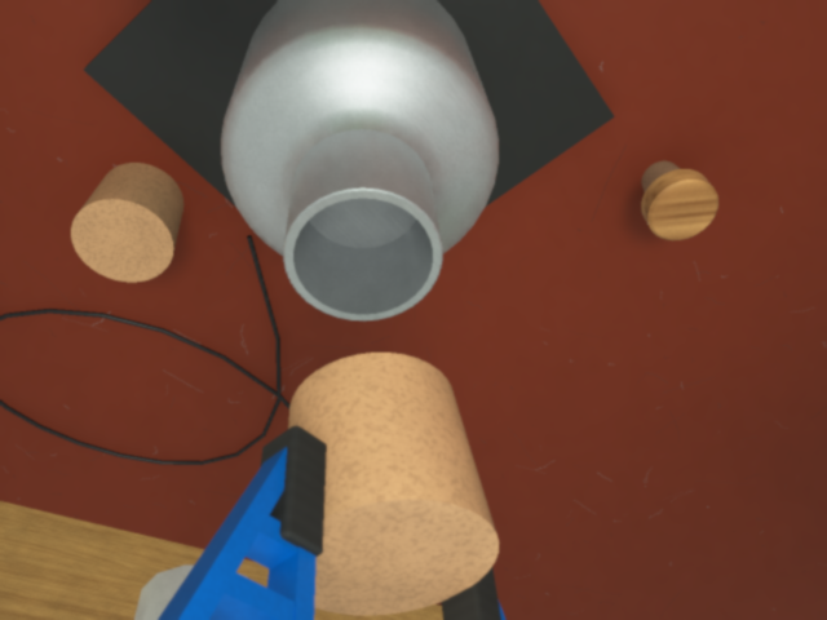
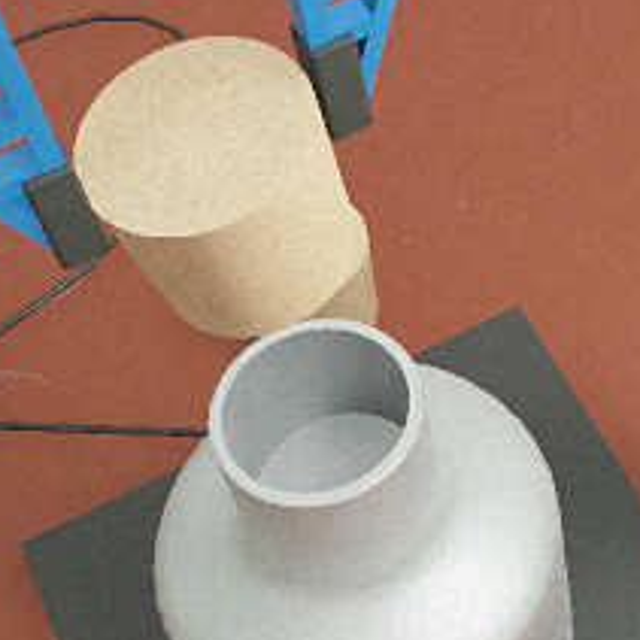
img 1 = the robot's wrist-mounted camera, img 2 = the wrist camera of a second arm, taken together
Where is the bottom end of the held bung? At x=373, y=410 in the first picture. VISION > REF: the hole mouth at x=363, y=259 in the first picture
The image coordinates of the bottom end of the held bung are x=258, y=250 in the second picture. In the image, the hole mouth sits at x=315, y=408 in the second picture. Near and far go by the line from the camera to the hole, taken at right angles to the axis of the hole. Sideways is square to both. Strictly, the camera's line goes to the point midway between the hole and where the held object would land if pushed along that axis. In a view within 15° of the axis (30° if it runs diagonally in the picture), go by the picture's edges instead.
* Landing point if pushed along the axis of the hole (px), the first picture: x=368, y=260
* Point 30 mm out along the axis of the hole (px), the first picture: x=365, y=340

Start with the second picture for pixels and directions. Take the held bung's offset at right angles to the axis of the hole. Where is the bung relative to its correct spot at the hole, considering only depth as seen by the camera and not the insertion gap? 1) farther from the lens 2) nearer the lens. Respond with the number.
2

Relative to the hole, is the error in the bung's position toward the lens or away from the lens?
Toward the lens
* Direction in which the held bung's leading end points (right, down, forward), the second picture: [0.11, 0.57, 0.81]
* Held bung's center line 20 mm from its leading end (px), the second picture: x=219, y=177
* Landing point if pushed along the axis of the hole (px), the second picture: x=313, y=413
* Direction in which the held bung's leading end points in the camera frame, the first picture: [-0.13, -0.67, 0.73]
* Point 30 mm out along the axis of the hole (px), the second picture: x=285, y=315

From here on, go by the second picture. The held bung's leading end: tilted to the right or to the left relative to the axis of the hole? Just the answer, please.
Right

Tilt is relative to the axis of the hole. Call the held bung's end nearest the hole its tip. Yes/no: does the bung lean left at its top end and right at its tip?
yes
